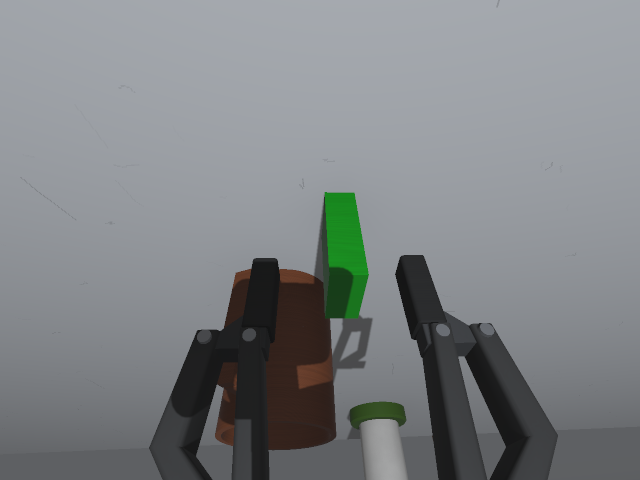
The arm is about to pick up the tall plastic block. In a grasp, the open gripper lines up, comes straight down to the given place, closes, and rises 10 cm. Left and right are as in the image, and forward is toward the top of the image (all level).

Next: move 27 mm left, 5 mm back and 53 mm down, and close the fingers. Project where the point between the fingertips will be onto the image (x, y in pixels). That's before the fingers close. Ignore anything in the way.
[284, 202]

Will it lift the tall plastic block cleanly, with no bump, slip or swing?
No.

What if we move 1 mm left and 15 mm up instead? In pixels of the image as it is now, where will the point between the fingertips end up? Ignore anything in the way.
[337, 295]
